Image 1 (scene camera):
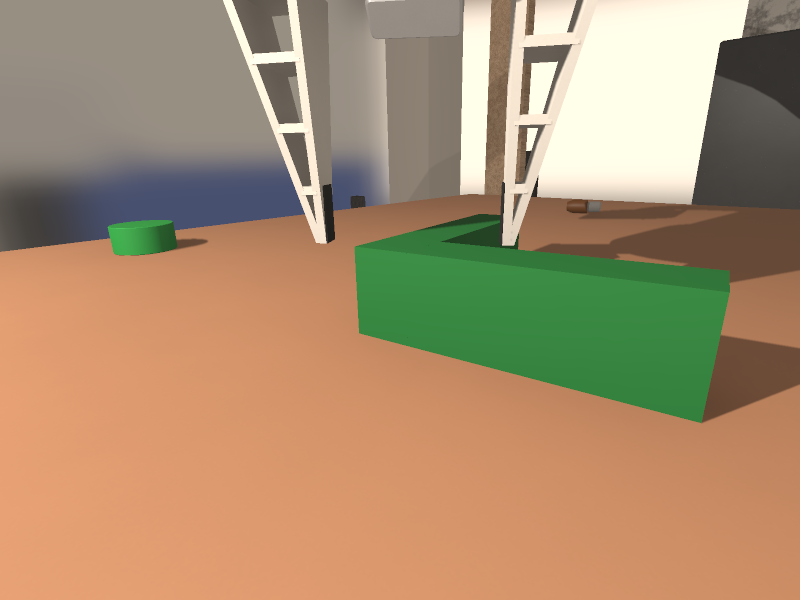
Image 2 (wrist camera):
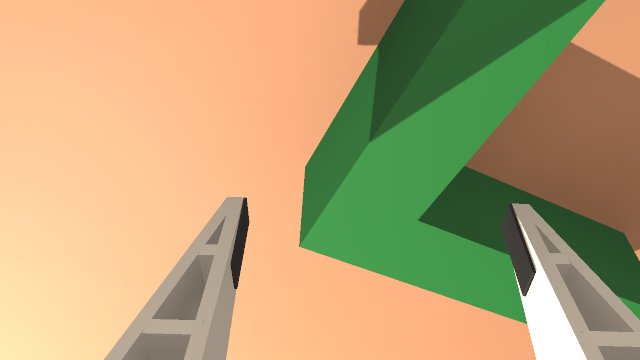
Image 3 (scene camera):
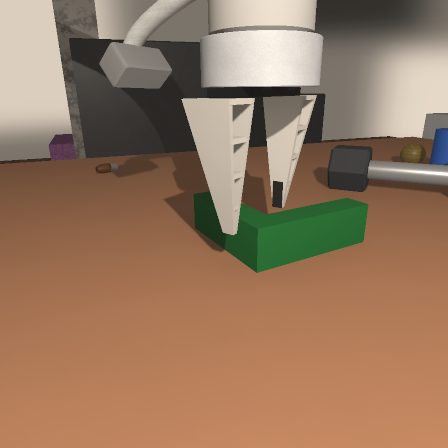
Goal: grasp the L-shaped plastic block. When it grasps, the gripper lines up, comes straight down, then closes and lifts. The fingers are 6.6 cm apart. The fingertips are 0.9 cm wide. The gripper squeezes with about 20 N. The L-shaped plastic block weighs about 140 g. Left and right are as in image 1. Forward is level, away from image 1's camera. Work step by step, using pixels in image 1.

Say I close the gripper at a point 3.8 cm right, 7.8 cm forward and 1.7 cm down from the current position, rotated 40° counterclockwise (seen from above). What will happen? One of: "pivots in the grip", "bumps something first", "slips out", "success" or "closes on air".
Open fingertips: (427, 252) and (518, 239)
Their height above the table: 1.7 cm
Way in: clear.
The fingers overlap it by 1.8 cm from their tips.
They meet a corner or a slope.
That's too steep for friction to hold.
Answer: slips out
